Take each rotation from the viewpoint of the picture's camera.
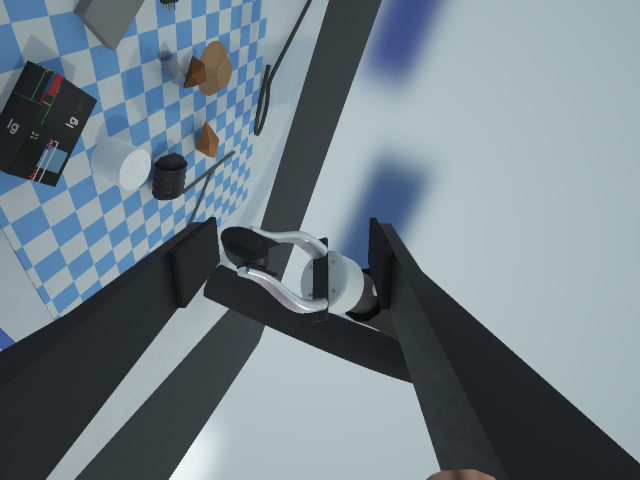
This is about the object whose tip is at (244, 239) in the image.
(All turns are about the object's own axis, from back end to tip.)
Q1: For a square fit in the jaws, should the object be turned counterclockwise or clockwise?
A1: counterclockwise
